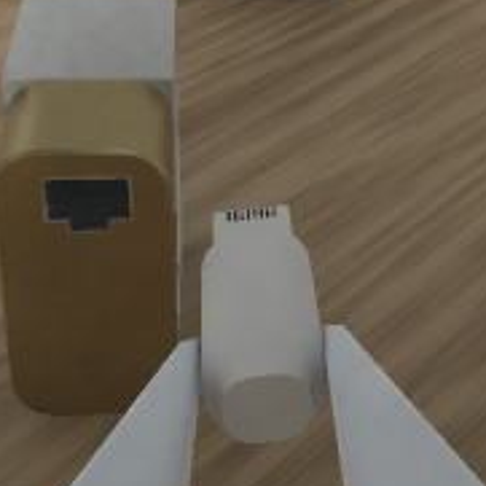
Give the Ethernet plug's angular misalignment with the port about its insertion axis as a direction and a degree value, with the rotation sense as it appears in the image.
anticlockwise 6 deg
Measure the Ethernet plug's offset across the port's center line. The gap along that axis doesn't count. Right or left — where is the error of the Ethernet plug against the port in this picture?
Right
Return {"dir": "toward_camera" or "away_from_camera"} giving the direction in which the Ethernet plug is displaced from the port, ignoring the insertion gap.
{"dir": "away_from_camera"}
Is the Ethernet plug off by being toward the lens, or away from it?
Away from the lens, 3.7 mm.
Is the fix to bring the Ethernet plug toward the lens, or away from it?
Toward the lens, 3.7 mm.
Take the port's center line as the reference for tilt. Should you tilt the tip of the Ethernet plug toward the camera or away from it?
toward
